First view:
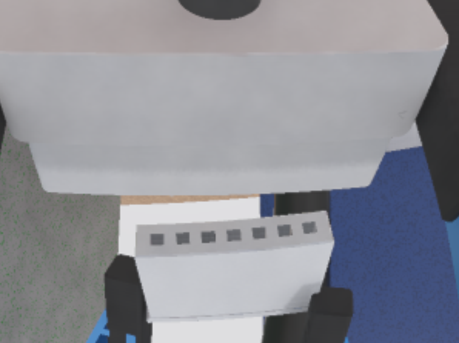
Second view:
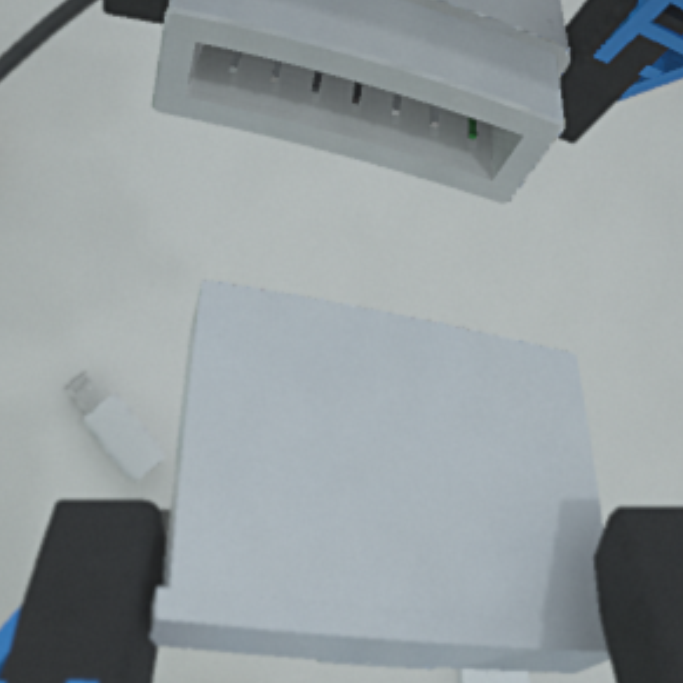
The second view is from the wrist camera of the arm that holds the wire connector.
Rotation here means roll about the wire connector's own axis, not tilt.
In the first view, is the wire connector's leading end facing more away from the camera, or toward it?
toward
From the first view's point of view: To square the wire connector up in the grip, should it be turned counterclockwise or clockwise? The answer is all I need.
clockwise
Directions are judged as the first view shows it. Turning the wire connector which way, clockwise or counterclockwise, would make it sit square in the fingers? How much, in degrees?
15.5° clockwise
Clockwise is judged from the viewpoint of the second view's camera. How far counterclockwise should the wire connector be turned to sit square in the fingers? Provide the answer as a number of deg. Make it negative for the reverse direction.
15.5
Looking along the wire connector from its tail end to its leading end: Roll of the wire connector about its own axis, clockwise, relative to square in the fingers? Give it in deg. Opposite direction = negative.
15.5
